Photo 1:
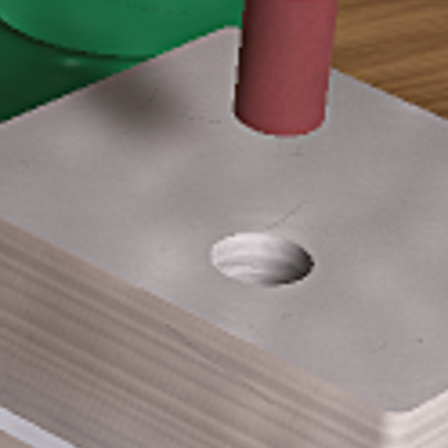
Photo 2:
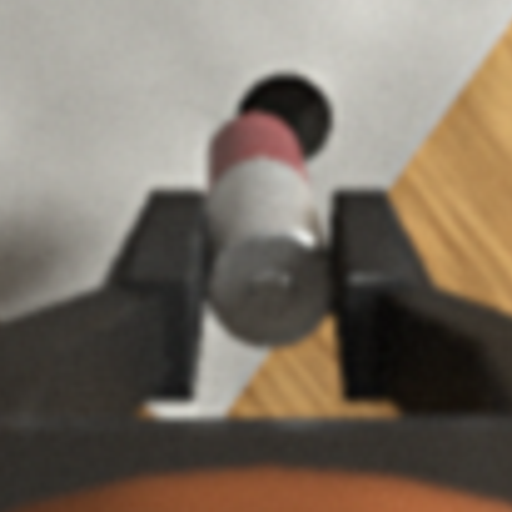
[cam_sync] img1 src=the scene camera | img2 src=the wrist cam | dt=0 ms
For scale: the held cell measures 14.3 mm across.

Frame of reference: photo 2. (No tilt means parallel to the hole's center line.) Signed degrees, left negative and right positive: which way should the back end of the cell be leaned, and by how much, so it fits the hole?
-2°
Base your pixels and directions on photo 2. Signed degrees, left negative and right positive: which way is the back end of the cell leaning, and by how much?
+2°
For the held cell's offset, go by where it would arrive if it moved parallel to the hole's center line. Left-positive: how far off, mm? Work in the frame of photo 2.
5.4 mm
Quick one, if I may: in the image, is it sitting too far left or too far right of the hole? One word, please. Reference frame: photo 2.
left
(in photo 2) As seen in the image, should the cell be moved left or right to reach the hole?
Right
